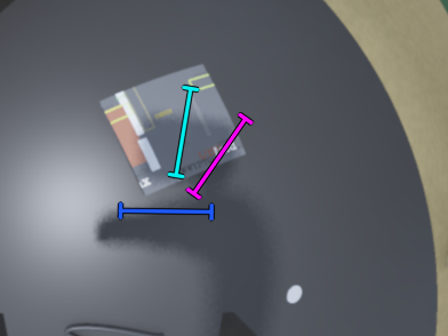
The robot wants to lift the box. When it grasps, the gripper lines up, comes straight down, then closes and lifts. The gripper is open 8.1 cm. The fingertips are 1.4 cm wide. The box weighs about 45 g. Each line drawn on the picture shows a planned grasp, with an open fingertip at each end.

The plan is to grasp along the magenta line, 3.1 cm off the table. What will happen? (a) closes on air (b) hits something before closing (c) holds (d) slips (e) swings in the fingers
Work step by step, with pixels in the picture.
Open fingertips: [193, 193] and [245, 118]
Way in: clear.
Between the pads: nothing. They close 0.9 cm short of it.
Answer: a
